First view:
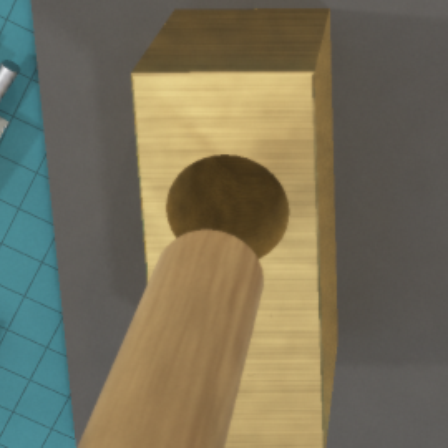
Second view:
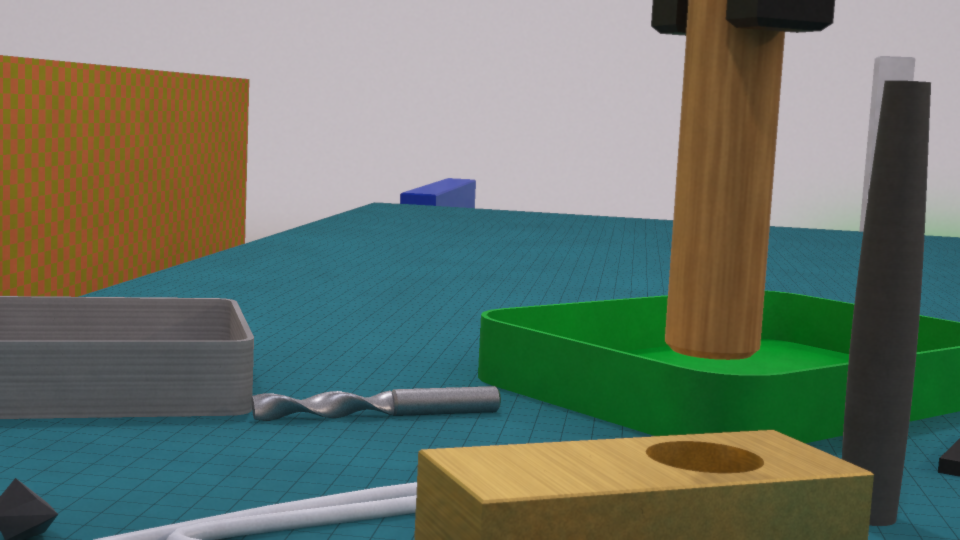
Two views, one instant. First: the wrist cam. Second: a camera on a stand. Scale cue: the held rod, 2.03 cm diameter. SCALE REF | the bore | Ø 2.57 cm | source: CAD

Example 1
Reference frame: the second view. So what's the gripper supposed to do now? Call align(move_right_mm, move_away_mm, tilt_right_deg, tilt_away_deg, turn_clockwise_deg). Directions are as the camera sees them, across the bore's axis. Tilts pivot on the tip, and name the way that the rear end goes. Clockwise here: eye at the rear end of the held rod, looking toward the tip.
align(0.2, 0.9, 0, 0, 0)
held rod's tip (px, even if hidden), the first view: (211, 273)
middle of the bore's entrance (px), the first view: (227, 210)
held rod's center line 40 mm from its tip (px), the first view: (164, 413)
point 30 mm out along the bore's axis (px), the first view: (201, 289)
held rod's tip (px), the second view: (711, 351)
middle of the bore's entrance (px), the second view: (704, 456)
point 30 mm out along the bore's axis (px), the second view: (714, 321)
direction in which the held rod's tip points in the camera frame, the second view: [-0.05, 0.99, 0.13]
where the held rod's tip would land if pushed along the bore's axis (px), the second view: (703, 457)
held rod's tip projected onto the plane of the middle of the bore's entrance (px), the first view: (231, 213)
